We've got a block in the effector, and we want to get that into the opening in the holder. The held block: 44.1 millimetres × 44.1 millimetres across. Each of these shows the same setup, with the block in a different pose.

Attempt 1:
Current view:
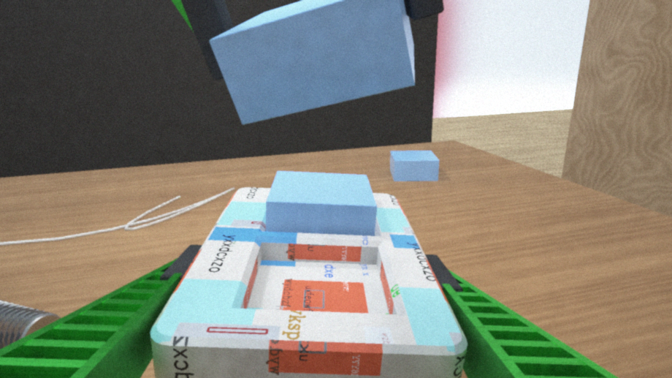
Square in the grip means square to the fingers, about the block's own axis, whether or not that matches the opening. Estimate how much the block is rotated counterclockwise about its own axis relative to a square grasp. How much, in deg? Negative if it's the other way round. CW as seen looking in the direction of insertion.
-10

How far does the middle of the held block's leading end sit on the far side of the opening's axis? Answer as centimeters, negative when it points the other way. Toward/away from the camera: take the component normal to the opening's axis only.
-0.10

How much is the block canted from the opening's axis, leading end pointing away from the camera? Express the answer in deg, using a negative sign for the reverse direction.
+10

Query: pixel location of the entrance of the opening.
(319, 268)

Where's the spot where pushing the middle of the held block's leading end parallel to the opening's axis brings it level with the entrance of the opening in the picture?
(326, 270)

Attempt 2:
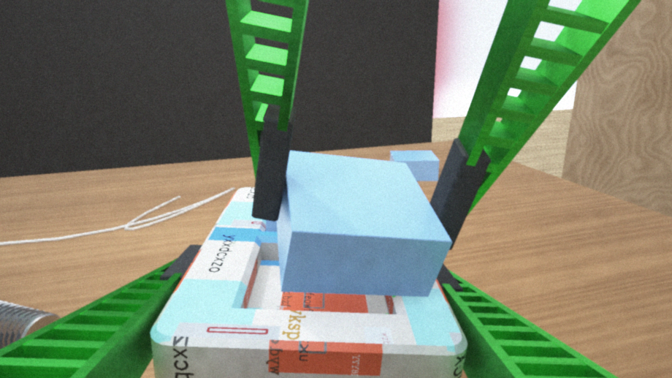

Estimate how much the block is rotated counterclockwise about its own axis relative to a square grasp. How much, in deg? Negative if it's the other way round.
+9

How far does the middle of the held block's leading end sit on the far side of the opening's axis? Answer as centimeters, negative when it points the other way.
+0.07

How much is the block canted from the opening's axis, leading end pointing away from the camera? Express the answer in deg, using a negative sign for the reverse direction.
+13

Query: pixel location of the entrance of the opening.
(319, 268)

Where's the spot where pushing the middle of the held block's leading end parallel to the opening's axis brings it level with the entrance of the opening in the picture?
(342, 269)

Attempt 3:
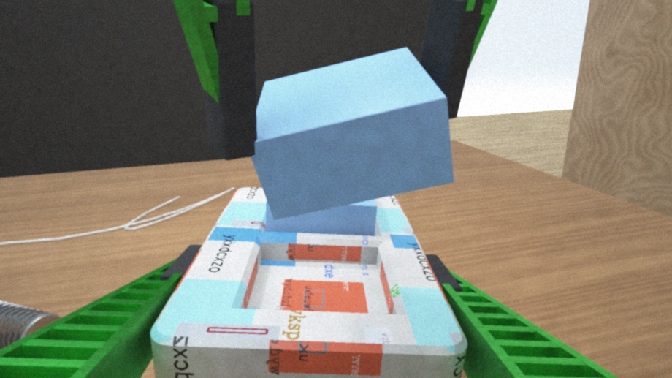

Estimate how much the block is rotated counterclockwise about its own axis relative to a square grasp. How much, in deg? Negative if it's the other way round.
-30

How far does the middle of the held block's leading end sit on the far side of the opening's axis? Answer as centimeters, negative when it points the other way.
-0.87

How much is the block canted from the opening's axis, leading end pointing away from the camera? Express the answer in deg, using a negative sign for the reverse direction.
+14

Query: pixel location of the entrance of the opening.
(319, 268)

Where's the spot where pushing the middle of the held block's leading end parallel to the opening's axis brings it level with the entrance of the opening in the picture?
(345, 283)

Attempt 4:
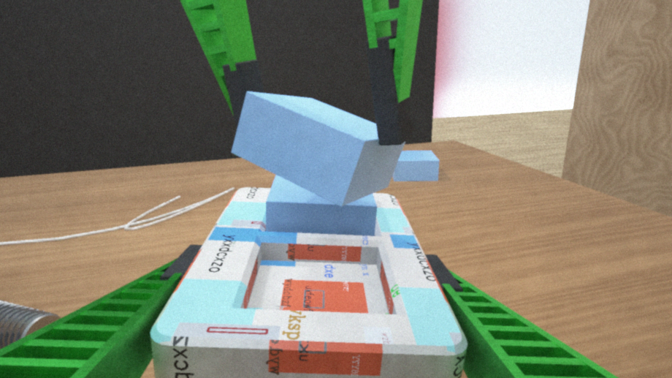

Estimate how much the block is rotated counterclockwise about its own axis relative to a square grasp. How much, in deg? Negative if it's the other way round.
+3

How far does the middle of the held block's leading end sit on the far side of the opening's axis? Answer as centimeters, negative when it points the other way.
+2.42

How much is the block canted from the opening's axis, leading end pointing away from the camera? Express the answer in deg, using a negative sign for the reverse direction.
0

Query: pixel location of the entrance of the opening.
(319, 268)

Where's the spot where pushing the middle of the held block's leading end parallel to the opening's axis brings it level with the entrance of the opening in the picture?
(312, 238)

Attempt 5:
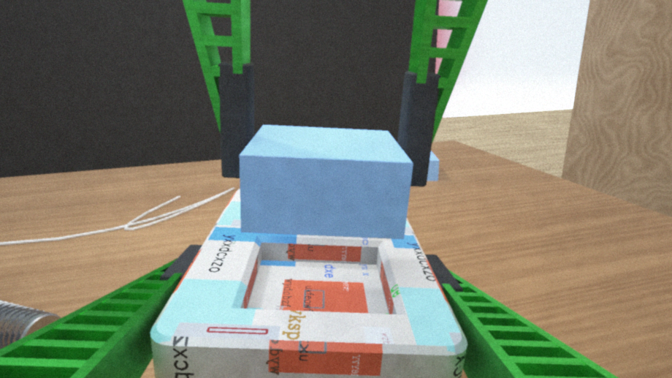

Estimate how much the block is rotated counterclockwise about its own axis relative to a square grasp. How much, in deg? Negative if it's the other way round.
0

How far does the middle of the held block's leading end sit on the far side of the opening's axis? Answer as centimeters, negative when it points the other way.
0.00

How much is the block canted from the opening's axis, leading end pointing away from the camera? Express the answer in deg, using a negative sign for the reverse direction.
0

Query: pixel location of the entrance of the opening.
(319, 268)

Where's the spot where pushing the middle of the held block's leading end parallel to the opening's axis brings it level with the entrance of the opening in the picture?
(319, 268)

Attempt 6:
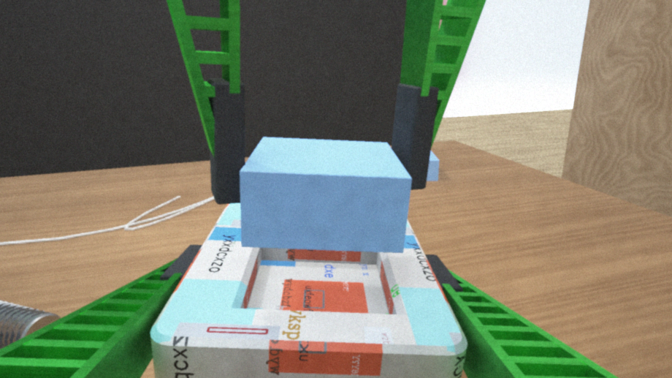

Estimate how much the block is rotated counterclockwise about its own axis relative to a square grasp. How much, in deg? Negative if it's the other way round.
-21

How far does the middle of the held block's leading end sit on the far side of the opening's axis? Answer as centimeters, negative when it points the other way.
-0.04

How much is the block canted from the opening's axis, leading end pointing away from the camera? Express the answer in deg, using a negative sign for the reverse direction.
0

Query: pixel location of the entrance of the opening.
(319, 268)

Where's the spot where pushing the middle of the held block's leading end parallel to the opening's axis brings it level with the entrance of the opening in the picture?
(320, 269)

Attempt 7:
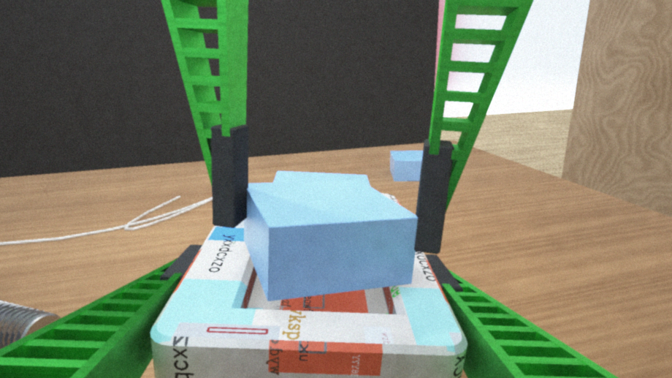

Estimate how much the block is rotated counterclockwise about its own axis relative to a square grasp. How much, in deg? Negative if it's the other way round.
+30

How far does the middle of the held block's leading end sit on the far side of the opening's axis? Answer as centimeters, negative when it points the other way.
+0.01

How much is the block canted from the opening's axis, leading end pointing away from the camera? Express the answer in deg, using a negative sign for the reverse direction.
-3

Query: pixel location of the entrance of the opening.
(319, 268)

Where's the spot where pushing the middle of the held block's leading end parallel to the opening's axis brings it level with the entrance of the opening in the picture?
(319, 268)

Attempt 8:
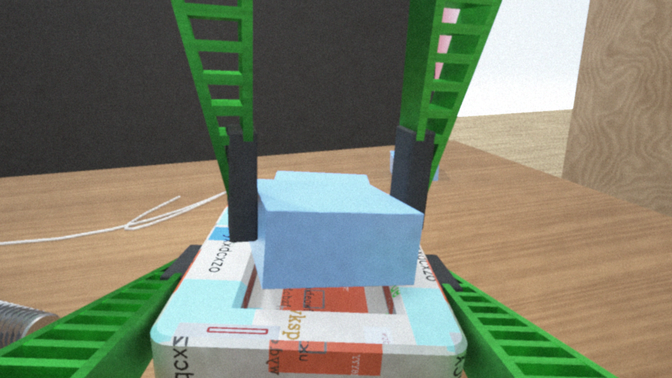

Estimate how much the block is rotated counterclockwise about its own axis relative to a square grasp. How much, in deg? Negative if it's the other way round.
0

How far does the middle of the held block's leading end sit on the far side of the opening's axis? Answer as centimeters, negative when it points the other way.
-0.28

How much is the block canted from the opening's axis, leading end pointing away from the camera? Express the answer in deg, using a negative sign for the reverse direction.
-7

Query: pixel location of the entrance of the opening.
(319, 268)

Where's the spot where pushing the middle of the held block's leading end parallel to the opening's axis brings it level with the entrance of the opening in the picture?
(321, 273)
